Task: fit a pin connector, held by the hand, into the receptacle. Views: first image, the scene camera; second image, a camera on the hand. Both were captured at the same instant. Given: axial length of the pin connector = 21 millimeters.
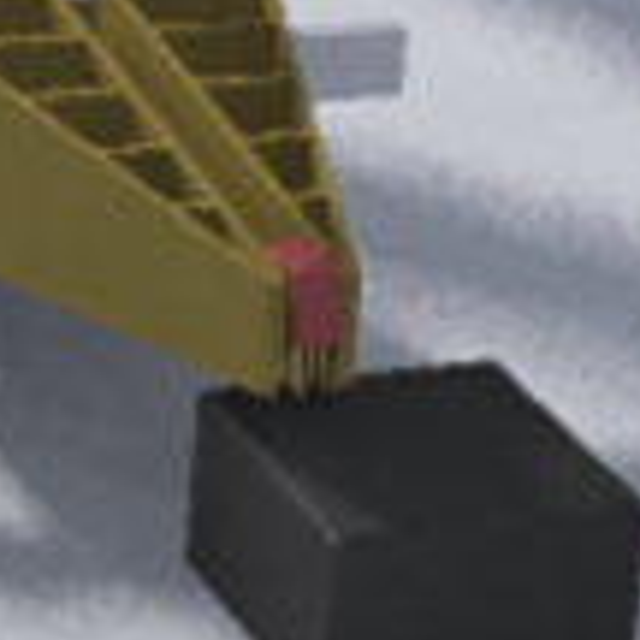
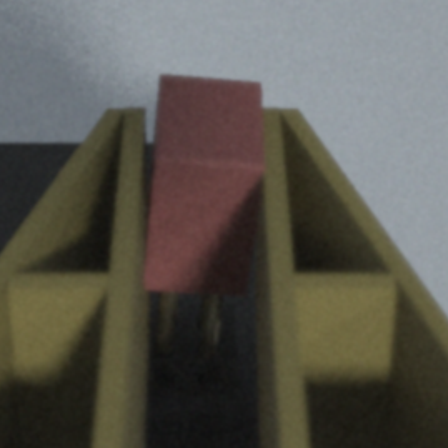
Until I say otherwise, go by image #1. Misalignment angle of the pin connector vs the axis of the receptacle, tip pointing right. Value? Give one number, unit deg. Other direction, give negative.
+6
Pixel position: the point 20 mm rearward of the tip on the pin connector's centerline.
(300, 258)
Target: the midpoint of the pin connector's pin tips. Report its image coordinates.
(303, 381)
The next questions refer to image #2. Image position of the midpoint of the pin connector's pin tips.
(186, 322)
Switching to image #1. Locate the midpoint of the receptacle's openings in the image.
(300, 392)
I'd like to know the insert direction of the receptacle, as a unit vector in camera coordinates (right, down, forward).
[-0.07, 0.90, 0.42]
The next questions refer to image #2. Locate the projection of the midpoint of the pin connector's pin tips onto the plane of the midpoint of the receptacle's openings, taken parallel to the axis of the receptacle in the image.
(186, 343)
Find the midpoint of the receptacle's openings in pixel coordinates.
(186, 349)
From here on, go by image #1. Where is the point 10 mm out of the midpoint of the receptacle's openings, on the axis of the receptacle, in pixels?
(306, 332)
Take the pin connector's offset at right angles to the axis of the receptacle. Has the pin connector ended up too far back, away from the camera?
No
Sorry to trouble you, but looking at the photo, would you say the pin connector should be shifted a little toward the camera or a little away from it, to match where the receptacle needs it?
away
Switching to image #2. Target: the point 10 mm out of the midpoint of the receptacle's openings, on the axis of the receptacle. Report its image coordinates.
(185, 253)
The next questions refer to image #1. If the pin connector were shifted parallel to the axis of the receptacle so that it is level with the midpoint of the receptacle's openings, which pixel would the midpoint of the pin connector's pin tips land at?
(302, 395)
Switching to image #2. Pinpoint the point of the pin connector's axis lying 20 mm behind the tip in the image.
(210, 124)
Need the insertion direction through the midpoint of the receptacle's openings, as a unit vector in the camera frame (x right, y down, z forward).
[0.00, 0.80, 0.60]
